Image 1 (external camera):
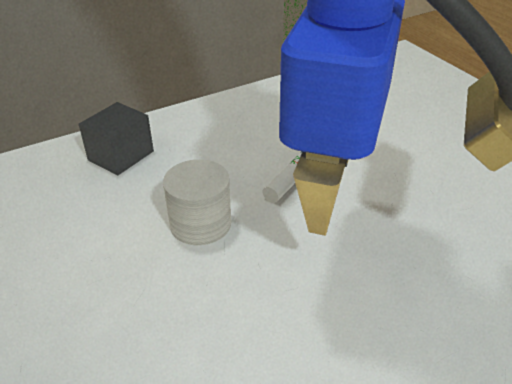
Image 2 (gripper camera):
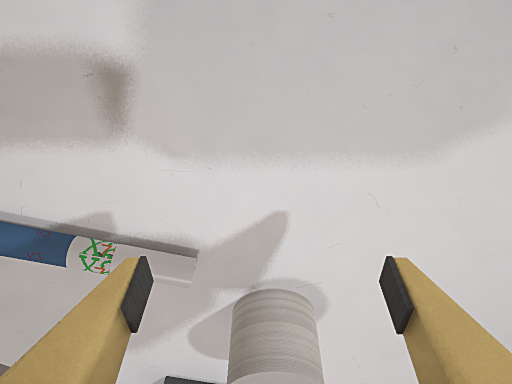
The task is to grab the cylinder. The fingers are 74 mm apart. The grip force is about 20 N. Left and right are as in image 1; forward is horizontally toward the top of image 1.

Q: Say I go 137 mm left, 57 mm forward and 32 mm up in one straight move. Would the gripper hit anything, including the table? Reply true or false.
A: false
